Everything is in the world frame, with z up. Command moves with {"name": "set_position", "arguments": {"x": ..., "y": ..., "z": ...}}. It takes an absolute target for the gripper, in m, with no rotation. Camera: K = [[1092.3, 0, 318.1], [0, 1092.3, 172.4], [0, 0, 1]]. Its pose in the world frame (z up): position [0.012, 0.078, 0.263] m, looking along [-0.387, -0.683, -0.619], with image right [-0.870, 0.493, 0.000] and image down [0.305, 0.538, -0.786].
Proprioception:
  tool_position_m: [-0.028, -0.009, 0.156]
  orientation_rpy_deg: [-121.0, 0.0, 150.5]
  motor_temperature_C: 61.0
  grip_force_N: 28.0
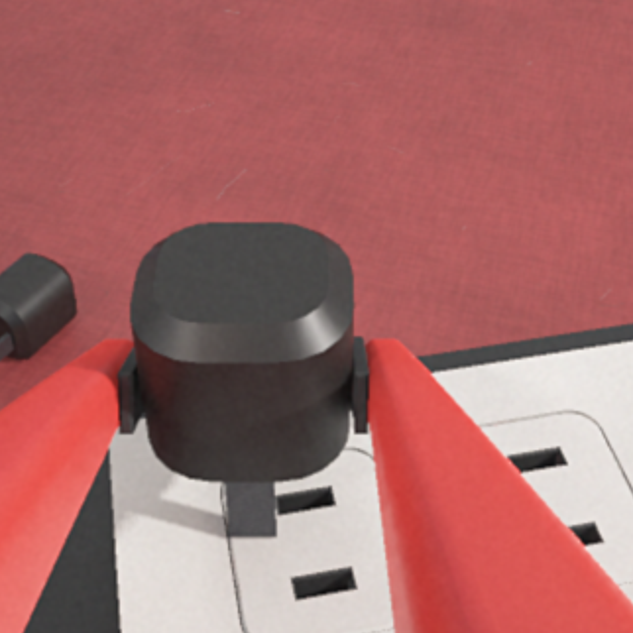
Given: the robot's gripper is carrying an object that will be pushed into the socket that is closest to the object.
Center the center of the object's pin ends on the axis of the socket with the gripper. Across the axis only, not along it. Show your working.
Now at [-0.028, -0.009, 0.156]
Move by [-0.004, 0.010, 0.000]
x: -0.028 - 0.004 = -0.032
y: -0.009 + 0.010 = 0.001
z: 0.156 + 0.000 = 0.156
Answer: {"name": "set_position", "arguments": {"x": -0.032, "y": 0.001, "z": 0.156}}
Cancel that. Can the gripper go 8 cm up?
{"name": "set_position", "arguments": {"x": -0.028, "y": -0.009, "z": 0.236}}
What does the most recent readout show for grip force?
28.0 N
